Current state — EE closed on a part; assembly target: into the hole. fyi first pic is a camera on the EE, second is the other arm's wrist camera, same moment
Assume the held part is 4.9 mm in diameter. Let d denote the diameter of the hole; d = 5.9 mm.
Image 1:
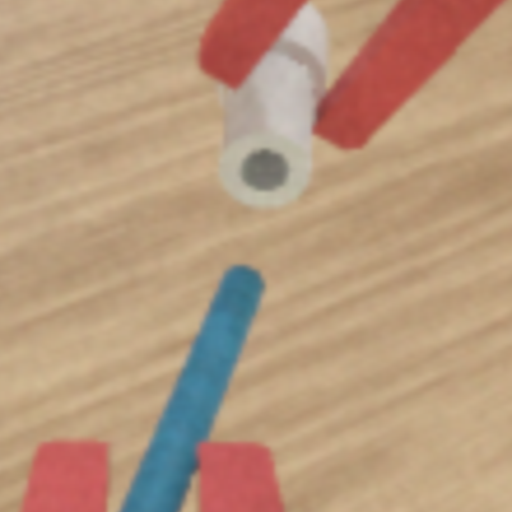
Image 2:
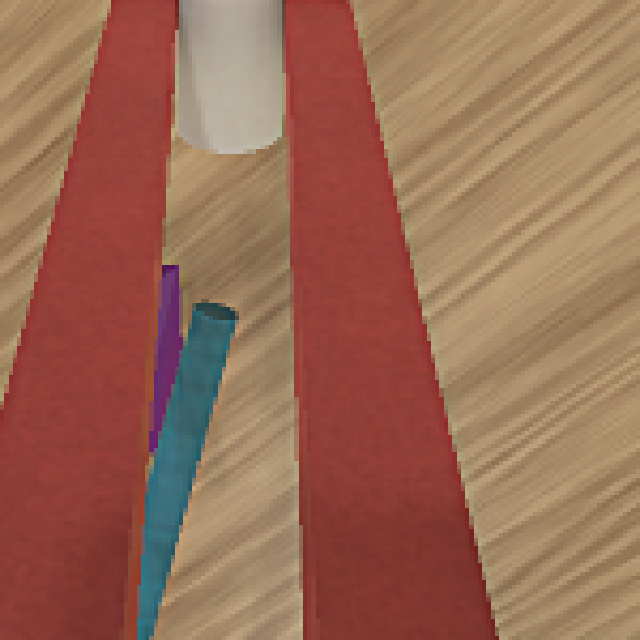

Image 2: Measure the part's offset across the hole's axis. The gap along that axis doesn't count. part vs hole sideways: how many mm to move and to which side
1.3 mm, right

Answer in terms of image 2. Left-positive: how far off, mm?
1.3 mm

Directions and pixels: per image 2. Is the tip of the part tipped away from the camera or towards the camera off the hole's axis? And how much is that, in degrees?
Away, 11°
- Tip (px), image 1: [242, 286]
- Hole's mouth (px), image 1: [264, 170]
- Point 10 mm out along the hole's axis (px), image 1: [261, 221]
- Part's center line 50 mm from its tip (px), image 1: [159, 488]
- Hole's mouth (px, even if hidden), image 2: [230, 129]
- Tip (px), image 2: [216, 310]
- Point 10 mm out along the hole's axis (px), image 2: [229, 215]
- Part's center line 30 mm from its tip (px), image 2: [150, 559]
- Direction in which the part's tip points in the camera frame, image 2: [0.25, -0.95, -0.18]
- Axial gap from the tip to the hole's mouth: 22.2 mm
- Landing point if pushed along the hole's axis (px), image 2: [217, 126]
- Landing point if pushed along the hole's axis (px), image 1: [252, 170]

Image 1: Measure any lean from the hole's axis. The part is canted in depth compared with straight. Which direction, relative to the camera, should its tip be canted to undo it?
Toward the camera

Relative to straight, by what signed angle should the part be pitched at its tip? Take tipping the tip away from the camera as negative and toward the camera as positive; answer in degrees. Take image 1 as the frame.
+17°
